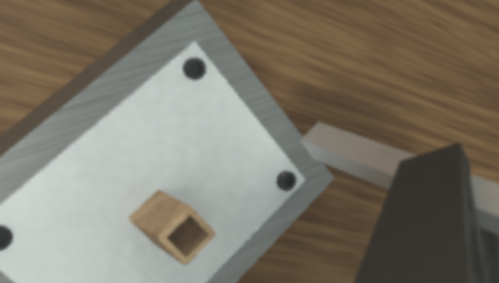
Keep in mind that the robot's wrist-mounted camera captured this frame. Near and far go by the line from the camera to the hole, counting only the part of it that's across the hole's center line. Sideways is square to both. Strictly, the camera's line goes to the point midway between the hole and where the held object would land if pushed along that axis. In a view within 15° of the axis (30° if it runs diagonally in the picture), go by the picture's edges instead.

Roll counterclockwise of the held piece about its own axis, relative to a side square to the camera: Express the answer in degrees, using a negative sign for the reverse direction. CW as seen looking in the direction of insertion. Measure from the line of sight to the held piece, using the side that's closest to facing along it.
-30
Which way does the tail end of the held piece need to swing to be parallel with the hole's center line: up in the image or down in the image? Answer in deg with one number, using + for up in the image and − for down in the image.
3
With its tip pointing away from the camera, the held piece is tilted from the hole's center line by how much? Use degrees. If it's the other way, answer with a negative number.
-5
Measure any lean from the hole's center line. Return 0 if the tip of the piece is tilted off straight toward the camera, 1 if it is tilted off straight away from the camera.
0
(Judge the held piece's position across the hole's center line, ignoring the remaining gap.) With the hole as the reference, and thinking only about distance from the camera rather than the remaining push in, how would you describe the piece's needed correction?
Closer to the camera
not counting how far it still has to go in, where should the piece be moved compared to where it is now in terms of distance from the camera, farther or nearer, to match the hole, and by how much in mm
nearer, 16.0 mm
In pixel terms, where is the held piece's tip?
(315, 140)
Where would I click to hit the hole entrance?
(188, 236)
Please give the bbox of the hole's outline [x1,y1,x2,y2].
[166, 214, 209, 258]
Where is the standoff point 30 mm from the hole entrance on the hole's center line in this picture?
(237, 267)
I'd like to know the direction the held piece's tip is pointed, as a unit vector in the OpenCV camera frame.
[-0.68, -0.20, 0.70]
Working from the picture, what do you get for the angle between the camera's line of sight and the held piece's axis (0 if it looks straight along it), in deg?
37°
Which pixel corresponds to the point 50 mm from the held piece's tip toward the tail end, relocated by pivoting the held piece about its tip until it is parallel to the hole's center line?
(432, 171)
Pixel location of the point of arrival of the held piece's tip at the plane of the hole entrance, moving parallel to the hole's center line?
(292, 134)
